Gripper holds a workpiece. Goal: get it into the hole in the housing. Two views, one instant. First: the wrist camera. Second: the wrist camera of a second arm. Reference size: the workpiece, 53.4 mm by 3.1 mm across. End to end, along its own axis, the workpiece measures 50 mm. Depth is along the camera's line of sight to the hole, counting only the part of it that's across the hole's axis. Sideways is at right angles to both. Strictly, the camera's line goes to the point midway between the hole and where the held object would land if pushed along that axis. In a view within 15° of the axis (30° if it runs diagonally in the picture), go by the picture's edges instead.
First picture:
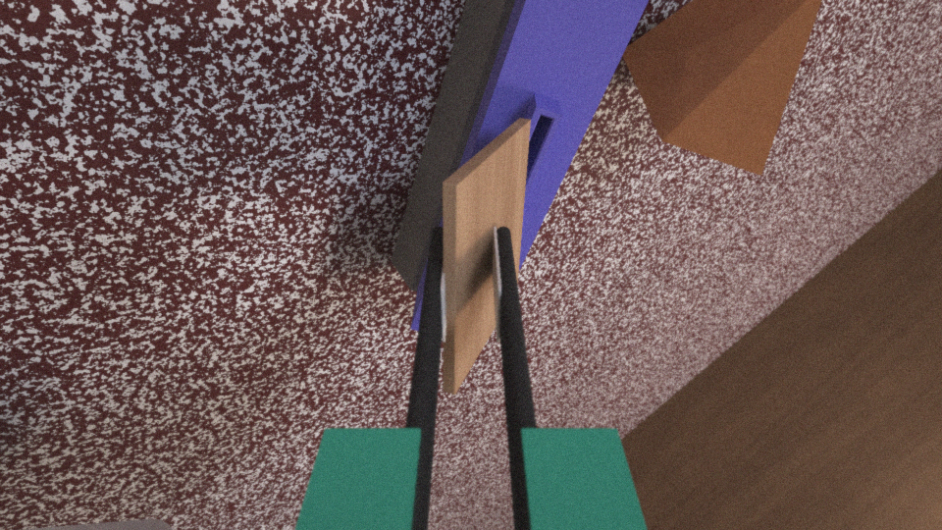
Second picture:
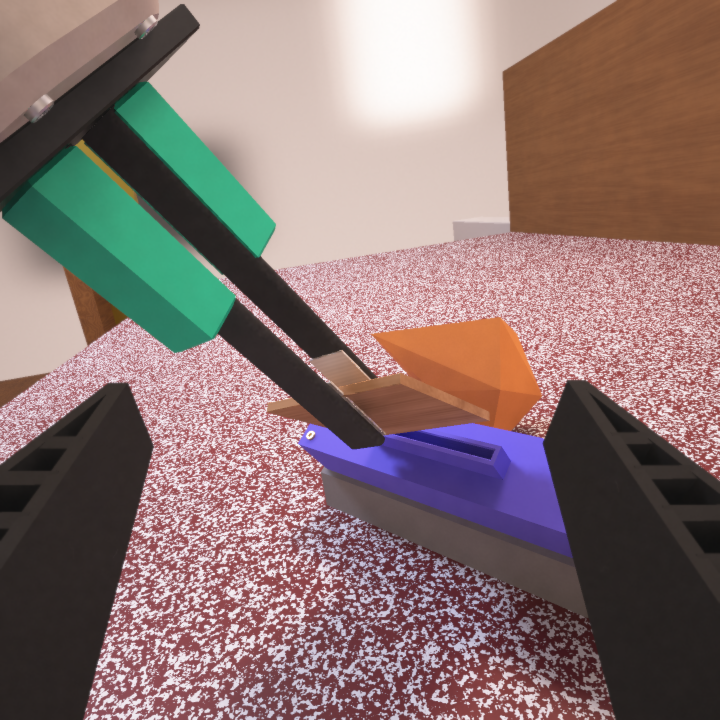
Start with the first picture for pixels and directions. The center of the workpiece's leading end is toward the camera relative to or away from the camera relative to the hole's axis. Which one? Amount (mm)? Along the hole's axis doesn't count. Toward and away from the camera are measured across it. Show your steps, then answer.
The first picture: leading end at [518, 211], hole at [511, 200]
The second picture: leading end at [421, 426], hole at [425, 437]
Let g be the gap along the axis, d the offset away from the first picture's camera, and s the offset to the right in the first picture
s ≈ 1.9 mm
In the first picture it looks 3.1 mm out along the axis: 0.51 g + 0.86 d - 0.01 s = 3.1
In the second picture it looks 4.0 mm out along the axis: 0.64 g - 0.47 d + 0.61 s = 4.0
Solving: g = 4.9 mm, d = 0.7 mm
Final answer: 0.7 mm away

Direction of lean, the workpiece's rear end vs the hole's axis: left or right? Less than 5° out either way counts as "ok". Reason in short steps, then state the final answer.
Leading end at [518, 211]
50 mm back along its center line: [449, 300]
If it were straight, that would be at [525, 333]
The difference has a component of 74.1 px left
At about 4.64 px/mm, that's 74.1 / 4.64 = 16.0 mm
Its rear end leans asin(16.0 / 50) = 19° that way, so its leading end points right
Final answer: Left

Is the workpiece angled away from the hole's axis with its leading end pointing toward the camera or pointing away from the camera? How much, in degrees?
9° away

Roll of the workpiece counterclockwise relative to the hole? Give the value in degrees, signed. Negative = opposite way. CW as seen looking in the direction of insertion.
18

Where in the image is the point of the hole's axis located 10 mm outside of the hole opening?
[512, 219]

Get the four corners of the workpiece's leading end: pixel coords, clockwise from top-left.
[519, 117], [531, 119], [517, 290], [508, 287]

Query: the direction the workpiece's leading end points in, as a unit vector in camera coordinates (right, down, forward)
[0.37, -0.46, 0.81]

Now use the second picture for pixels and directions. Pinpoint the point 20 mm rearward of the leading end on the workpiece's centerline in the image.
[388, 415]

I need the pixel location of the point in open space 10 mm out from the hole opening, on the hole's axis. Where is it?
[413, 423]

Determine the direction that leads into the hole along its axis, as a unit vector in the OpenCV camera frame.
[0.50, 0.60, 0.63]

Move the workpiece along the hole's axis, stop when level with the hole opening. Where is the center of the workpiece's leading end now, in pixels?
[427, 432]

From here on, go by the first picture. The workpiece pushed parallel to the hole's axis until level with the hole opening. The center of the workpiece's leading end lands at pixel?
[518, 202]

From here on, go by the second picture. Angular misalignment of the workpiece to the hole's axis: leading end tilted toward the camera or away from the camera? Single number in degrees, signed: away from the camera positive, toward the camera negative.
10
